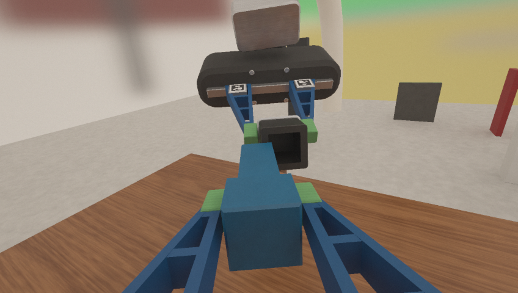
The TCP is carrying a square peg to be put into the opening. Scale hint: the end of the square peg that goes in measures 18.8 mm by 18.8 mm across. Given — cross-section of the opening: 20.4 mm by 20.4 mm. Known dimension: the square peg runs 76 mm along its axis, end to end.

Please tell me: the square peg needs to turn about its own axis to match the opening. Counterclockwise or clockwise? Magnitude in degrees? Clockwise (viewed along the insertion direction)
0°
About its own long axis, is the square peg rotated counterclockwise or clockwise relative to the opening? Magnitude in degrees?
0°
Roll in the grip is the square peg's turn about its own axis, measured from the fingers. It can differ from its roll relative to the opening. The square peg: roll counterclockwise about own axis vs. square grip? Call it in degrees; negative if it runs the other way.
0
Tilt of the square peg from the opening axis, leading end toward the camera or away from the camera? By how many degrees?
toward, 3°
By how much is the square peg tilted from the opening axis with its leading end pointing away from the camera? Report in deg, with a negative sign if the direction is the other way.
-3
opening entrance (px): (284, 148)
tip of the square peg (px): (257, 157)
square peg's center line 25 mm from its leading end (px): (258, 174)
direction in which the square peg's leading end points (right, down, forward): [-0.03, -0.33, 0.94]
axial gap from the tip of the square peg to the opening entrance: 1.0 mm
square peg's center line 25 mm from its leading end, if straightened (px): (258, 171)
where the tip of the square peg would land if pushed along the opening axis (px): (257, 156)
